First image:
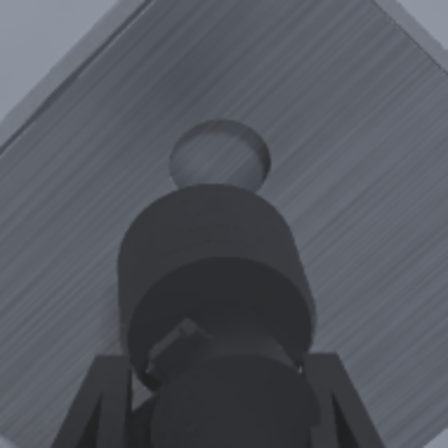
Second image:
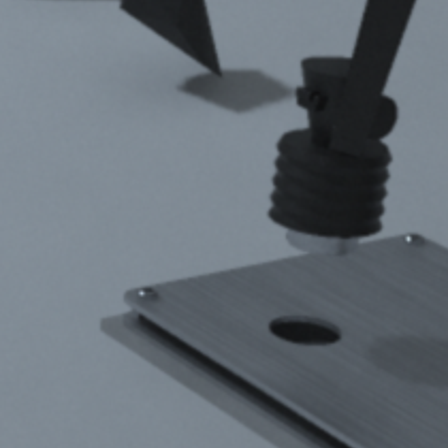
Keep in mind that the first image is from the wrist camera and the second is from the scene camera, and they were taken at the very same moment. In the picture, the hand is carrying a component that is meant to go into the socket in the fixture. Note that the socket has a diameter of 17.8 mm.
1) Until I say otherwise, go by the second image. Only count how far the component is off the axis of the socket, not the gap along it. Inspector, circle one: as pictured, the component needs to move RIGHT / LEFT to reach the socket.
Left
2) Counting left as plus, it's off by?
-1.2 mm
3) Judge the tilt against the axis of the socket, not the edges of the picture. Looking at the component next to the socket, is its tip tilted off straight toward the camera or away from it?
Its tip is tilted off toward the camera.
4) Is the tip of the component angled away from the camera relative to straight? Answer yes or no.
no
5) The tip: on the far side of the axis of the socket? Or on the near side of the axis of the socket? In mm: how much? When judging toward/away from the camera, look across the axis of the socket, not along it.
3.8 mm to the near side
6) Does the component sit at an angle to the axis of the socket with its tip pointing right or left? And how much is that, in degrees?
0.1° left
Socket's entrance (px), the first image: (220,166)
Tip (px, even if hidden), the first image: (203,243)
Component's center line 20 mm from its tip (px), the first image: (216,317)
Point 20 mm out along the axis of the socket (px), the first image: (227,222)
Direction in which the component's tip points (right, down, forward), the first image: [-0.11, -0.37, 0.92]
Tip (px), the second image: (321,244)
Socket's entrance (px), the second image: (305,330)
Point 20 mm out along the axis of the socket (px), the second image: (315,253)
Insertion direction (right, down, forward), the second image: [-0.06, 0.93, 0.37]
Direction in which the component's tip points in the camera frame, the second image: [-0.07, 0.94, 0.33]
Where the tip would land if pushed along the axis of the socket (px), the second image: (309,337)
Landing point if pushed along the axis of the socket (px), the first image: (198,173)
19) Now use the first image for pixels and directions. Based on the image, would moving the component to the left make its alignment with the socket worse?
Yes
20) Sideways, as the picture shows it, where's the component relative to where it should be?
Too far left
